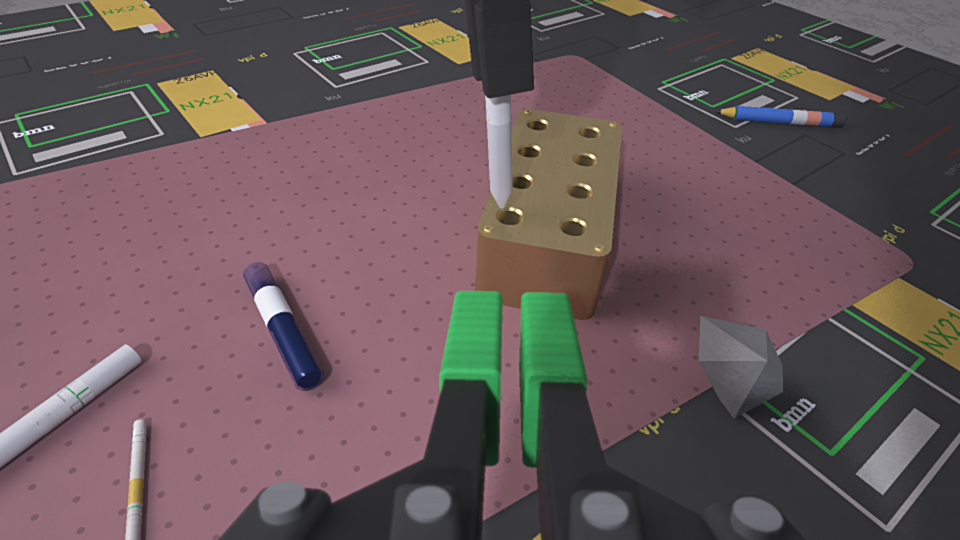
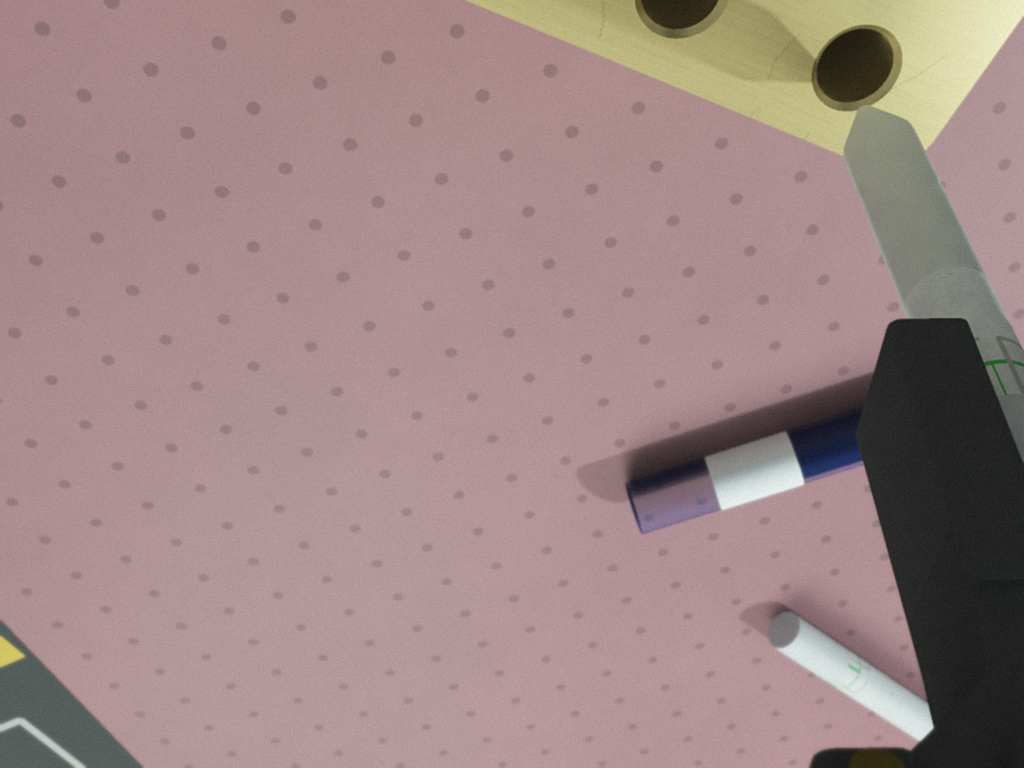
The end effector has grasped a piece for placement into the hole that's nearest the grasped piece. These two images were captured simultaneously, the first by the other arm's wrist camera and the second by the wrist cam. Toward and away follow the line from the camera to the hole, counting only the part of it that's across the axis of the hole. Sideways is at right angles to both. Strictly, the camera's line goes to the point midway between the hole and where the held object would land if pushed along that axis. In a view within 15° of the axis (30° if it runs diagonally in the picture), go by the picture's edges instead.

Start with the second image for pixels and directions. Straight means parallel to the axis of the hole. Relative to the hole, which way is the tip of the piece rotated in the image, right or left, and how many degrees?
Right, 7 degrees
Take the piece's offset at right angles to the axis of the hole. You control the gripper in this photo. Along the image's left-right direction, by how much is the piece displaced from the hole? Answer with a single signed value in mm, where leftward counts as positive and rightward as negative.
+2.8 mm
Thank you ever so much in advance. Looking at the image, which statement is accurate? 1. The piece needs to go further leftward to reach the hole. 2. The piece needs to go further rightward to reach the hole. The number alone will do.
2
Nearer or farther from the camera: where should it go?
nearer
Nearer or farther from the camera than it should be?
farther
